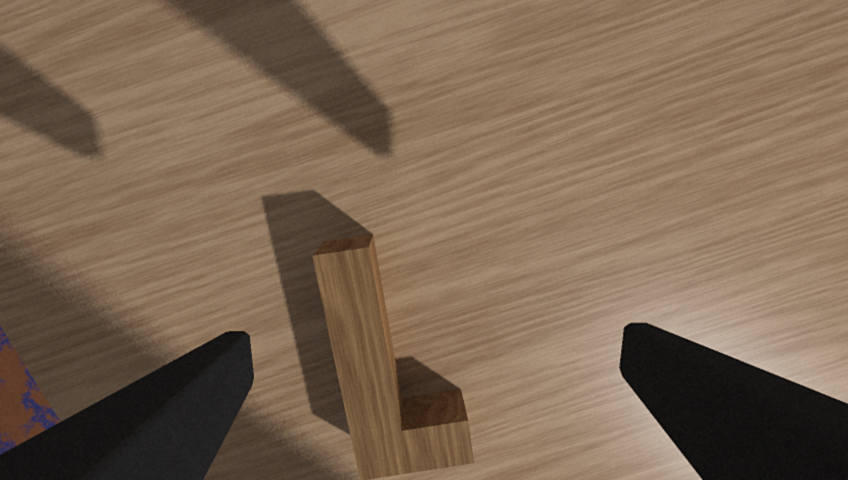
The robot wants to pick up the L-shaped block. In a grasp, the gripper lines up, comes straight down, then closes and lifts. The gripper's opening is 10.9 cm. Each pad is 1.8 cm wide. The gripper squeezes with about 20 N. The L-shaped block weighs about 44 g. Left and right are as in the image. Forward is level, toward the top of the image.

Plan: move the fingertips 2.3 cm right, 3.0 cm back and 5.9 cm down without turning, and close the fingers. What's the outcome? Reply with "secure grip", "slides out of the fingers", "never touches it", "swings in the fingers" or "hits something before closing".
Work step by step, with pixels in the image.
Open fingertips: (357, 351) and (597, 345)
Their height above the table: 1.3 cm
Way in: a finger hits the L-shaped block at (351, 348).
Answer: hits something before closing
